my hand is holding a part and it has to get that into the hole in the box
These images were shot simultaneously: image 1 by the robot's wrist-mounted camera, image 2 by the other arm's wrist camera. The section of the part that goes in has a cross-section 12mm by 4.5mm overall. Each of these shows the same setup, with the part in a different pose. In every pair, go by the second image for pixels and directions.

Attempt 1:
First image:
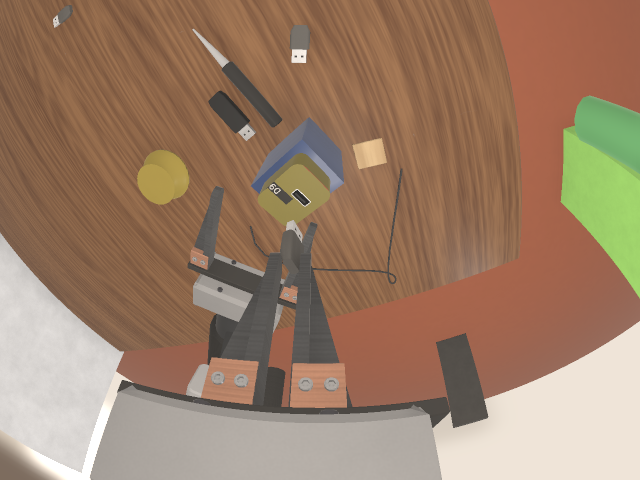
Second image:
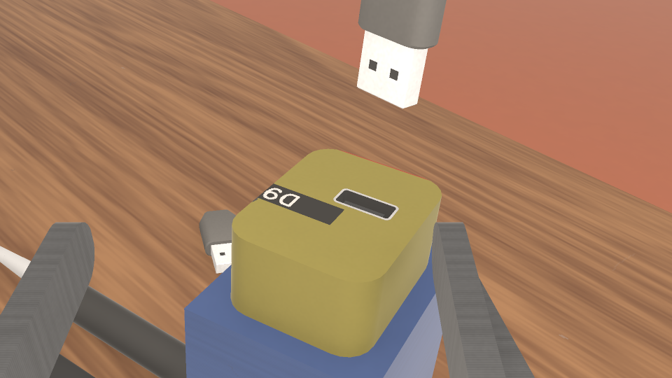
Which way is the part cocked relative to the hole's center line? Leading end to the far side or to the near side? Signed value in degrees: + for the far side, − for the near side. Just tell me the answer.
-4

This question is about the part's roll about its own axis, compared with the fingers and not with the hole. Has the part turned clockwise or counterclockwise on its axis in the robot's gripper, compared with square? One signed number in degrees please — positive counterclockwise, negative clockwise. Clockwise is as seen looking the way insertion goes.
24

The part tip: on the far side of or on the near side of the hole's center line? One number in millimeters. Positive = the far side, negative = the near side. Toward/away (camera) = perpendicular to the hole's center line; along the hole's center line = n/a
-5

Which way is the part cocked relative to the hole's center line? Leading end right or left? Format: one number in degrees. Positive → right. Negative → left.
-1

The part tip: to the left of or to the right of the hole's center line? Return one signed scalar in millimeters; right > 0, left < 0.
1
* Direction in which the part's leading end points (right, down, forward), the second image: [-0.12, 0.86, 0.49]
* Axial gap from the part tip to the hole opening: 29 mm

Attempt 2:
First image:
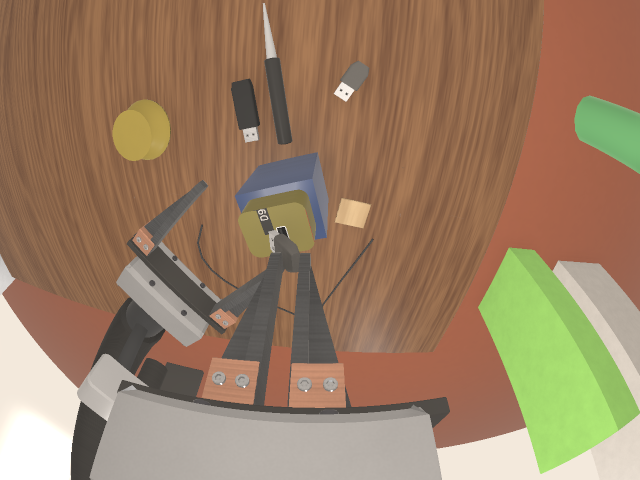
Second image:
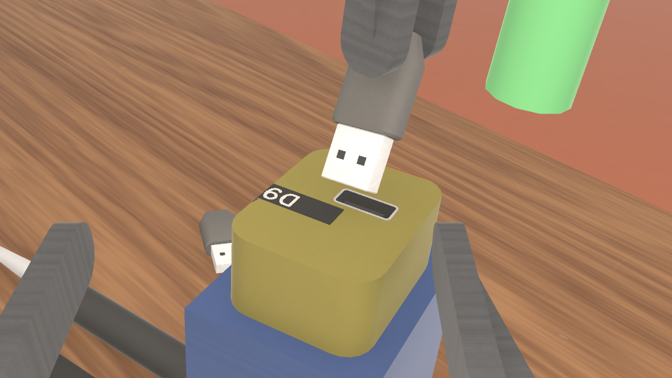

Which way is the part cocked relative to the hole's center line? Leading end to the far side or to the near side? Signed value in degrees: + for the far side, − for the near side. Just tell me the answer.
-32

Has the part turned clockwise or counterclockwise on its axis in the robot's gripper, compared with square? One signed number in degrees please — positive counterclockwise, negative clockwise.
2

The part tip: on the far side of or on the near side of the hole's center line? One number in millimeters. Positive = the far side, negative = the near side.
-4

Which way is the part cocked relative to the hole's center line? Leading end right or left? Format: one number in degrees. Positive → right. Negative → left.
-10

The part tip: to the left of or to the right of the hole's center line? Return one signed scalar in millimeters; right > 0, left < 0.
-4
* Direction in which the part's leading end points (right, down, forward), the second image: [-0.30, 0.95, 0.02]
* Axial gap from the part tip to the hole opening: 7 mm

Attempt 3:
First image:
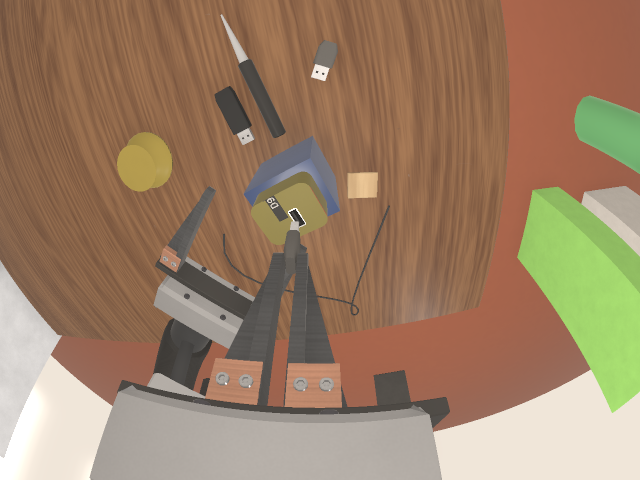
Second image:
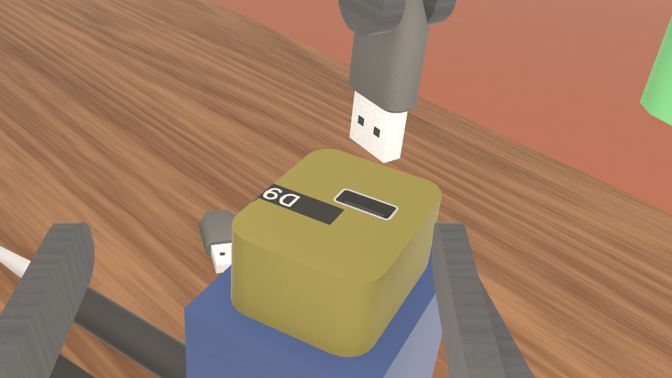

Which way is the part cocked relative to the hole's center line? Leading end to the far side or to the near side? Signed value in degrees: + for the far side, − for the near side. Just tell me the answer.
0

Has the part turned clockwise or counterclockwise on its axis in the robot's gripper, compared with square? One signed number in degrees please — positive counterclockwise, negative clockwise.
0

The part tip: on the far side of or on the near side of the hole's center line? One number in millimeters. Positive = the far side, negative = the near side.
0

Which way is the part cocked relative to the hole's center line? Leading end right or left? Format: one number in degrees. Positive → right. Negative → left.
0

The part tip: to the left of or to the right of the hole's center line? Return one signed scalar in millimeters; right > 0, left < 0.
0
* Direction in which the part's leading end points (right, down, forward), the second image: [-0.09, 0.84, 0.54]
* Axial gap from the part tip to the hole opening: 14 mm

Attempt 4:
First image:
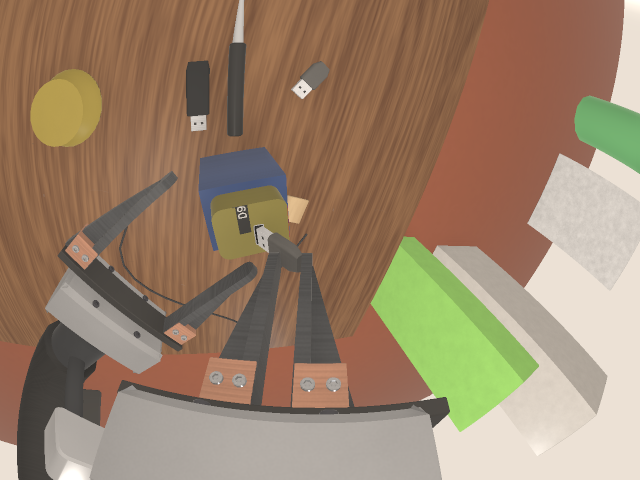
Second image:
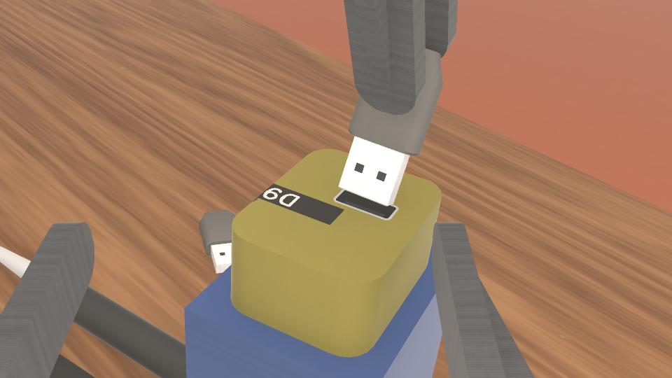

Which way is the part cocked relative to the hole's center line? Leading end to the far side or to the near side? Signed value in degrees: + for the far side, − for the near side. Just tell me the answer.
-23

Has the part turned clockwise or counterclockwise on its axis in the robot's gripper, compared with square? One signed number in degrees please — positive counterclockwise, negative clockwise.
-2

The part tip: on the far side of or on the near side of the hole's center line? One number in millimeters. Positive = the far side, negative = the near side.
0

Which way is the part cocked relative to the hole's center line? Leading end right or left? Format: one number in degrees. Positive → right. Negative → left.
-10

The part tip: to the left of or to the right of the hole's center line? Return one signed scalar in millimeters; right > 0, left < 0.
0
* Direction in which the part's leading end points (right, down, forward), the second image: [-0.30, 0.94, 0.17]
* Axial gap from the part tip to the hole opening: 2 mm

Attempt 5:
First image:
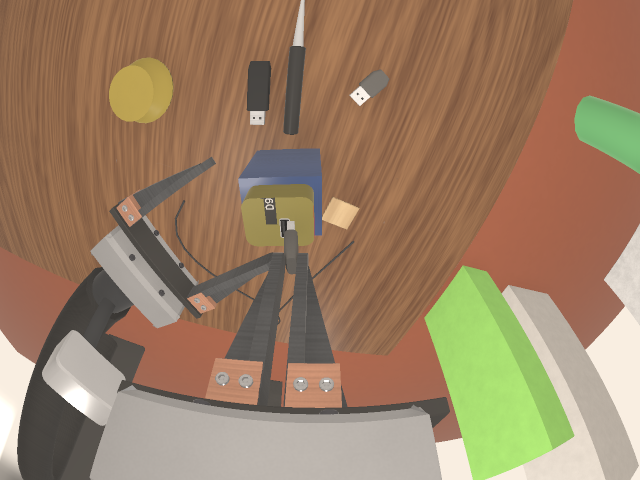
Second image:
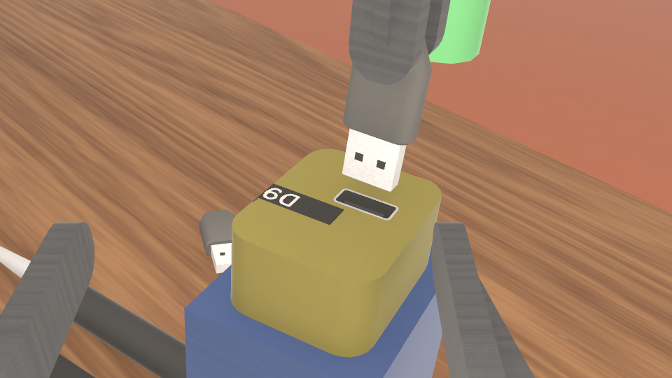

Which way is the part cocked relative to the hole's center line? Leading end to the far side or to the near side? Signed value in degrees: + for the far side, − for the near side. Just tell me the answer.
-3

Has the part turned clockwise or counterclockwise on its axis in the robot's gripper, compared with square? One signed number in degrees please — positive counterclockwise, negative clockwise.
0

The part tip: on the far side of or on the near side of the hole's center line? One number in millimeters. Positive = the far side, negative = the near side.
4

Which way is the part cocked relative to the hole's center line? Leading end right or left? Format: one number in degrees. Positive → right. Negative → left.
-3

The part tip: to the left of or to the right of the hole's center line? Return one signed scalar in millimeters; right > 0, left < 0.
0
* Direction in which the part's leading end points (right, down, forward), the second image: [-0.14, 0.86, 0.49]
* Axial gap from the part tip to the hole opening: 4 mm

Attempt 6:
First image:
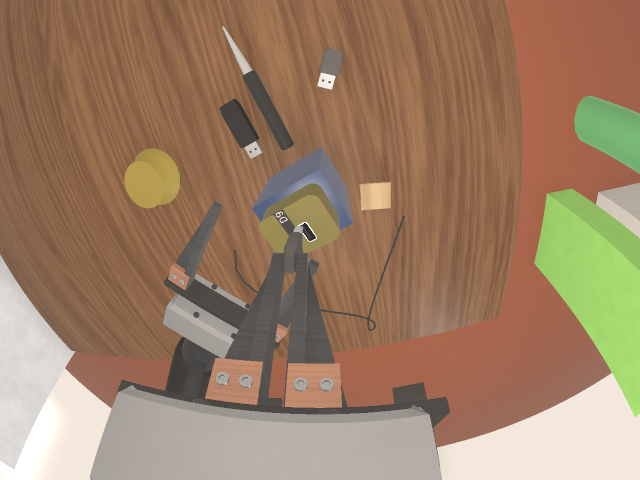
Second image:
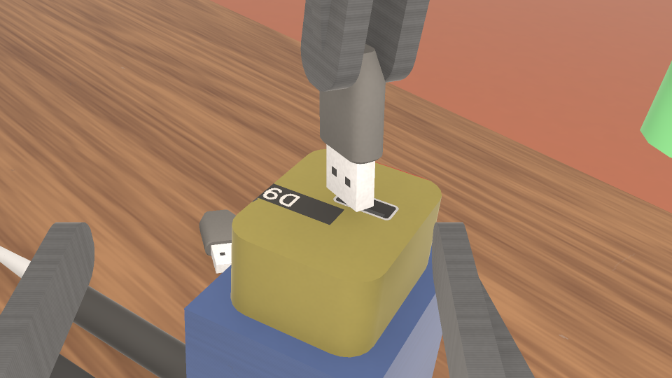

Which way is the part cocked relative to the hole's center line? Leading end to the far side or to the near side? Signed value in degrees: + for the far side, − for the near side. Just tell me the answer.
-2

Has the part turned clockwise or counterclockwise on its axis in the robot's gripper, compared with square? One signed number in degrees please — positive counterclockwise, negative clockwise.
0

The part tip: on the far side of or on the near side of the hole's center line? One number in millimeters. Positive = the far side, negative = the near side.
-3

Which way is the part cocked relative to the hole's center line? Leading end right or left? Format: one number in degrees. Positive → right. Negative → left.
5

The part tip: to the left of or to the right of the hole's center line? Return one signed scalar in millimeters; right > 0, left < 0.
-4
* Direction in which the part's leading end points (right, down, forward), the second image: [0.00, 0.86, 0.51]
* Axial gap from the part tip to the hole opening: 3 mm
